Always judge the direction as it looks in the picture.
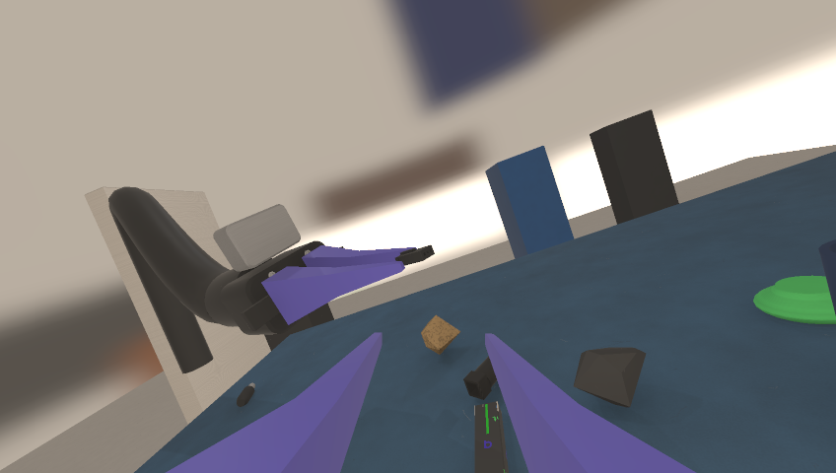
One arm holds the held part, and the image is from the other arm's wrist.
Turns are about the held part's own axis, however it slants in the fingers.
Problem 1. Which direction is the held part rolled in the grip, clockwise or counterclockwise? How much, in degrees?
Clockwise, 11 degrees
